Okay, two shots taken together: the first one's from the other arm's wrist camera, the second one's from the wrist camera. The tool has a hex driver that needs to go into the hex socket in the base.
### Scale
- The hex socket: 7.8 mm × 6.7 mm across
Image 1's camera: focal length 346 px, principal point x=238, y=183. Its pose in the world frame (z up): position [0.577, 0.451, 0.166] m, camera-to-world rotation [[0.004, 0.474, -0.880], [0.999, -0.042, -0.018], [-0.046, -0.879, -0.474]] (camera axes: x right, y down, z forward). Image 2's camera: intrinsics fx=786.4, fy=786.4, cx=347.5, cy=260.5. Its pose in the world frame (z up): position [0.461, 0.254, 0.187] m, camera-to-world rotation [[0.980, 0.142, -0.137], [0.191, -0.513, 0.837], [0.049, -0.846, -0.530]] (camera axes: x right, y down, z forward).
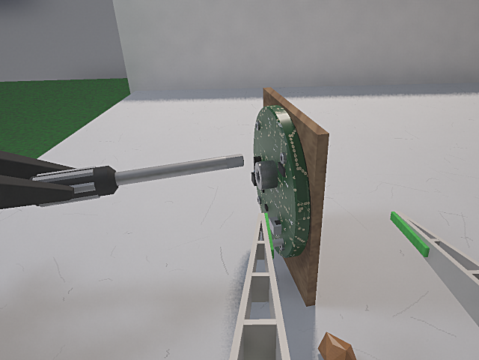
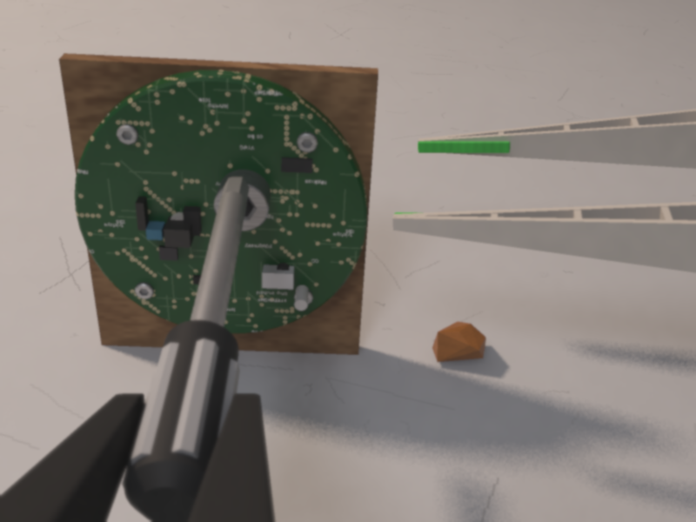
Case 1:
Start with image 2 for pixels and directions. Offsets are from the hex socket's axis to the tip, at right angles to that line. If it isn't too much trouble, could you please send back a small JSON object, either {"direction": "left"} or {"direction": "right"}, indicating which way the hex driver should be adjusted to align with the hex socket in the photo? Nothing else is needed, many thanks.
{"direction": "right"}
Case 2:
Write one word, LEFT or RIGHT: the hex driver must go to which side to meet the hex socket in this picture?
RIGHT
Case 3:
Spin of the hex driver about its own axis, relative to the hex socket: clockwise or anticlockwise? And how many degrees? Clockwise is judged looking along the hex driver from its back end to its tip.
anticlockwise, 3°
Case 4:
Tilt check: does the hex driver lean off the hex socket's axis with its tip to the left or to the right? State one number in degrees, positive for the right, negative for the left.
-1
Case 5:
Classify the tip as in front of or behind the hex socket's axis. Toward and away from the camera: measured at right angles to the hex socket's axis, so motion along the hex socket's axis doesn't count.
in front
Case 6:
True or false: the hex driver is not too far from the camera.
True
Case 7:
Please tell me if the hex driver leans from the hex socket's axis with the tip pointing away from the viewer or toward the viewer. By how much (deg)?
toward, 1°
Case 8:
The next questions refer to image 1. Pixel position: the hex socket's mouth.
x=257, y=176
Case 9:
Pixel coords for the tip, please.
x=242, y=159
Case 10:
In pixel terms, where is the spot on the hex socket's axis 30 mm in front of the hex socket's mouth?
x=208, y=182
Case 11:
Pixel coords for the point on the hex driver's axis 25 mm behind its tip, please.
x=199, y=166
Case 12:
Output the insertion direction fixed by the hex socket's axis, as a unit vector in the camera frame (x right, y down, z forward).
[0.98, -0.13, 0.15]
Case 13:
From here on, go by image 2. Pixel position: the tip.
x=236, y=186
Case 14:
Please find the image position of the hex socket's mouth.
x=241, y=208
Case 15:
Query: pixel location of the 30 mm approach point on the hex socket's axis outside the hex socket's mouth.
x=228, y=259
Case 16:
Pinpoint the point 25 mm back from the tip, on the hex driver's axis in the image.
x=227, y=230
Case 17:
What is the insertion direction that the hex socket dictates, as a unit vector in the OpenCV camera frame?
[0.00, -0.53, 0.85]
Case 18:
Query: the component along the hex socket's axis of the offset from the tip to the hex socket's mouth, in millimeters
8.7 mm
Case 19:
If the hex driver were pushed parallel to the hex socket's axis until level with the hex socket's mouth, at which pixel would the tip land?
x=240, y=173
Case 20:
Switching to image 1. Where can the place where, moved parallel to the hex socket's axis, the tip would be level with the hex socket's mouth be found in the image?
x=257, y=158
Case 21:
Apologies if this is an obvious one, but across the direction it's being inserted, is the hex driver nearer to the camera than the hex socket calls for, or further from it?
nearer
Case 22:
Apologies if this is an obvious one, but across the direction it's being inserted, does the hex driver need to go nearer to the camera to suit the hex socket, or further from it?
further
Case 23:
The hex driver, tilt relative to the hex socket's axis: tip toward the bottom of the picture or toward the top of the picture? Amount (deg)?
up, 1°
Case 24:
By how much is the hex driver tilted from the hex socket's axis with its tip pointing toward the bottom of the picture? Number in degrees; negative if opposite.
-1
